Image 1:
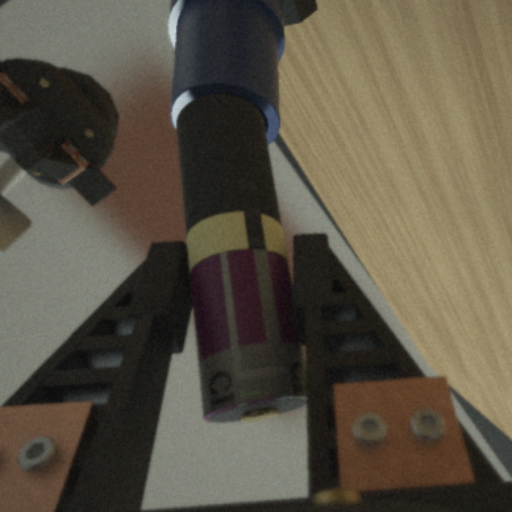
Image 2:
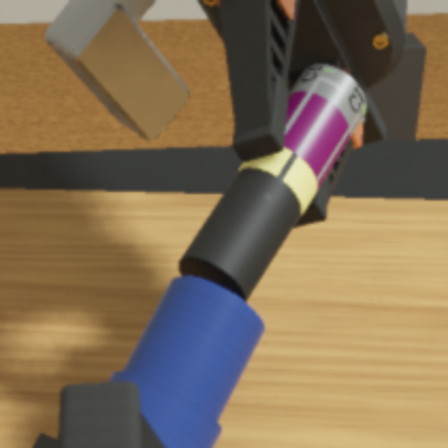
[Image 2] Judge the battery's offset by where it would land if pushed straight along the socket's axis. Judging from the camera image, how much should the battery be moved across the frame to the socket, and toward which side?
4 mm toward the right
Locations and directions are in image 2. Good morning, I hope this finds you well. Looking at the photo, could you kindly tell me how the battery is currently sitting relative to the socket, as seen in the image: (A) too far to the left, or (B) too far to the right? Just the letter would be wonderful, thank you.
A
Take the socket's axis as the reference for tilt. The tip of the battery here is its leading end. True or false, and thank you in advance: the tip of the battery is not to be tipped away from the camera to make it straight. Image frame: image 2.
False
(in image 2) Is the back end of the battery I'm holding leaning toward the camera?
No.
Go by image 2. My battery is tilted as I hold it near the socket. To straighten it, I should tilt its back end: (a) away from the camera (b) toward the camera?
b
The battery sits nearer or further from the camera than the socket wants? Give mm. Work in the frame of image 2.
Further, 4 mm.
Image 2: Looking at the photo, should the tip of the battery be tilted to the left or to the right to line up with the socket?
To the right.
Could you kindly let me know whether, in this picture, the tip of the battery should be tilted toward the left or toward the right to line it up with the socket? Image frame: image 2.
The tip should be tilted toward the right.
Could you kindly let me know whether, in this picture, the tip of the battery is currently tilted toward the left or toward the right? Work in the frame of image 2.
The tip is tilted toward the left.
